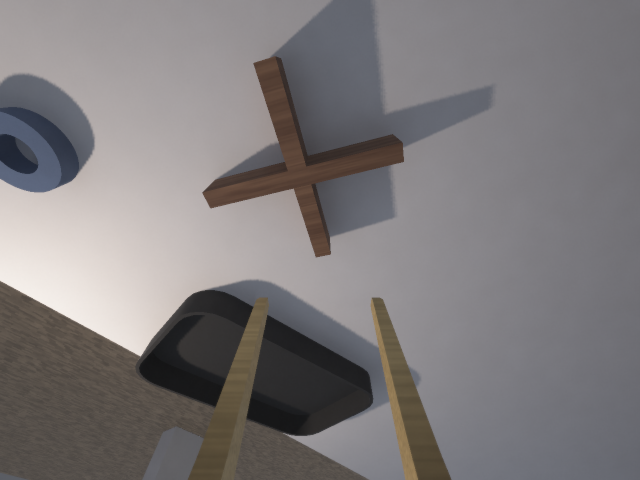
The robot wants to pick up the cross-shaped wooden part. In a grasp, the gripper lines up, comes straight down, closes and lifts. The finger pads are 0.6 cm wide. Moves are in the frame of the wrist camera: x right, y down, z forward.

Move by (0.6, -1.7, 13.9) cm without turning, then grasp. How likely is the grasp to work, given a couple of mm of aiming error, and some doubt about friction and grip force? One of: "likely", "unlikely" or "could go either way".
could go either way

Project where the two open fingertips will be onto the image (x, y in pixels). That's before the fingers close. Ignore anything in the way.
(301, 252) and (349, 252)

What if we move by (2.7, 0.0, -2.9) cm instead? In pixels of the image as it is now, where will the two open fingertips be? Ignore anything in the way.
(328, 320) and (463, 320)

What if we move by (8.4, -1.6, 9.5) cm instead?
(392, 255) and (449, 255)
